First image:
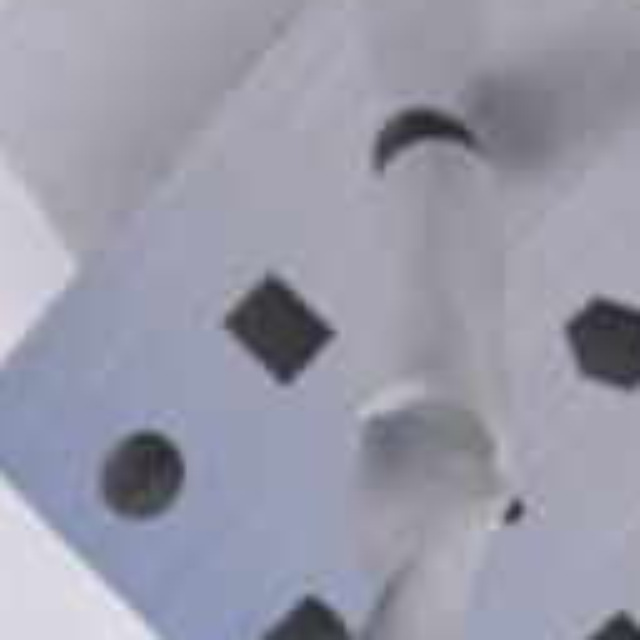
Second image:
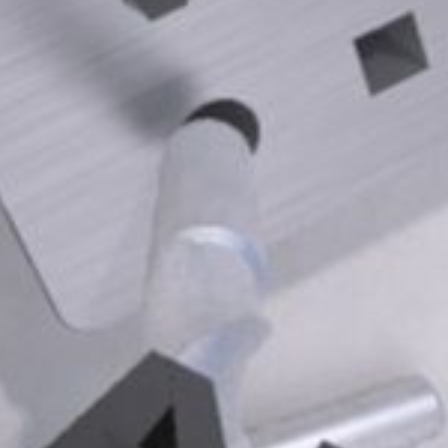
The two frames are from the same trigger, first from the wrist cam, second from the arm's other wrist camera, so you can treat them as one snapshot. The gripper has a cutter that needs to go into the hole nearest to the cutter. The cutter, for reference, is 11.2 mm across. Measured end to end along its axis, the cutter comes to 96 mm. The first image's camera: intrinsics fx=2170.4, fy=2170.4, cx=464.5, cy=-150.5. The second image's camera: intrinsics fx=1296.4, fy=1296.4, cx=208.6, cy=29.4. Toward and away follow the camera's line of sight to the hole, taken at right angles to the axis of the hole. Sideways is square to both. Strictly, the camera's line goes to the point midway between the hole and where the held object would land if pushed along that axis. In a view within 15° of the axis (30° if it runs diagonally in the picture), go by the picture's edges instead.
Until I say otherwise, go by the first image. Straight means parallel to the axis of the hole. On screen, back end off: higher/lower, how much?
Lower, 17°

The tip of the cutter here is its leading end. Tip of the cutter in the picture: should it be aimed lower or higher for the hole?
lower

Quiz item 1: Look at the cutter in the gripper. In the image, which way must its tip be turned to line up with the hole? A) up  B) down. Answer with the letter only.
B

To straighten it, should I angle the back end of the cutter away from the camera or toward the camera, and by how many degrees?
Away from the camera, 14 degrees

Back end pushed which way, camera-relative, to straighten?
Away from the camera.

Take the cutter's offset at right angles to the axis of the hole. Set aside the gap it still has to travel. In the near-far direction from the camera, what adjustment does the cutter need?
Move it farther from the camera.

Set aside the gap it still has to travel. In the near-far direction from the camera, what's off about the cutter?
It's too near the camera.

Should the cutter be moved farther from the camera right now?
Yes
